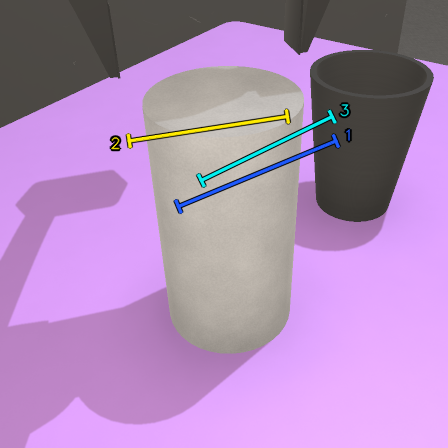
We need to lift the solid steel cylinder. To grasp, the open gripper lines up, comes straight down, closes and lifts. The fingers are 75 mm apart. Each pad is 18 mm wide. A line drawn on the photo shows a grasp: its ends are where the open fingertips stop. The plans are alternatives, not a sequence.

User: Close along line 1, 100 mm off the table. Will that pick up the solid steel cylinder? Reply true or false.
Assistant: false

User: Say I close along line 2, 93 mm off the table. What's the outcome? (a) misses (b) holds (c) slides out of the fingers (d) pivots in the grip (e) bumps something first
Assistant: c
